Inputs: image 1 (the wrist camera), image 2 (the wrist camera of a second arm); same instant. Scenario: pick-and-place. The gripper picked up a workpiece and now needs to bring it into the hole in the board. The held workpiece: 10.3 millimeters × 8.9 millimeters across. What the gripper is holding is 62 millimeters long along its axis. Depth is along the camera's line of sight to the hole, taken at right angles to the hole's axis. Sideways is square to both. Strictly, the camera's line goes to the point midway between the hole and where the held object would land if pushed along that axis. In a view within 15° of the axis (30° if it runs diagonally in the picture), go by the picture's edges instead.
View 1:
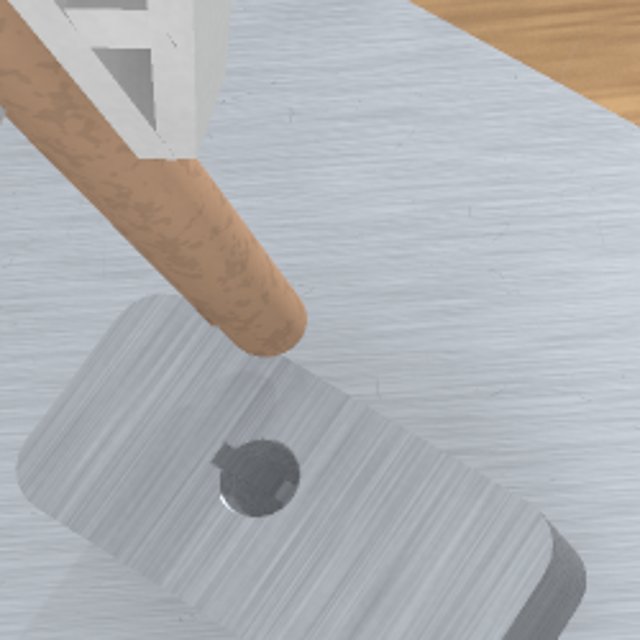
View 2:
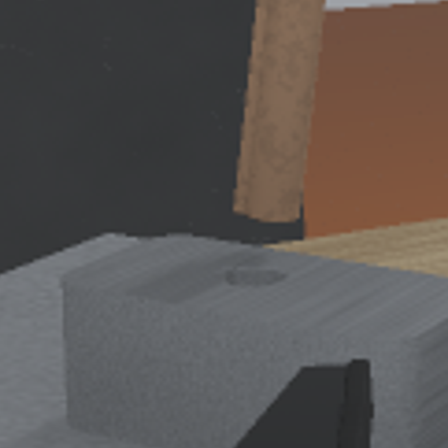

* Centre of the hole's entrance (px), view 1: [258, 477]
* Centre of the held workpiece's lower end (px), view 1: [267, 320]
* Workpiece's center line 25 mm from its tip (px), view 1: [178, 216]
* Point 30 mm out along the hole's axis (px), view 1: [104, 388]
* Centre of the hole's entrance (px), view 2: [254, 276]
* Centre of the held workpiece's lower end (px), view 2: [271, 214]
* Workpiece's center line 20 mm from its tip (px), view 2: [285, 92]
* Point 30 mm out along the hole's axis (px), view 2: [252, 81]
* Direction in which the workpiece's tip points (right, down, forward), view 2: [-0.14, 0.97, 0.20]
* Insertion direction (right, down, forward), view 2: [-0.02, 0.98, 0.20]
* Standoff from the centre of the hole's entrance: 4.9 mm
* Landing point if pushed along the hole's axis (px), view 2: [271, 244]
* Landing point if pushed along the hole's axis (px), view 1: [285, 337]
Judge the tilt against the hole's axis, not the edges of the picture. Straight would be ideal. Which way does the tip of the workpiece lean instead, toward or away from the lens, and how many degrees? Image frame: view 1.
Away from the lens, 6°
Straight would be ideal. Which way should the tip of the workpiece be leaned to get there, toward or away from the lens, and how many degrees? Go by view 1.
Toward the lens, 6°
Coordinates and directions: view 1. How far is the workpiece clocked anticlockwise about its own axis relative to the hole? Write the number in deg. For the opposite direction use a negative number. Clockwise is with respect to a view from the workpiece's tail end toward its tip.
29
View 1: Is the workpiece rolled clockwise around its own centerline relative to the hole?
No
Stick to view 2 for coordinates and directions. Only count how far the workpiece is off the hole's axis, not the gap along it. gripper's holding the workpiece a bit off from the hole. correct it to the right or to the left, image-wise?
to the left
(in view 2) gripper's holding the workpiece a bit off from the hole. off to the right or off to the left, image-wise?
to the right
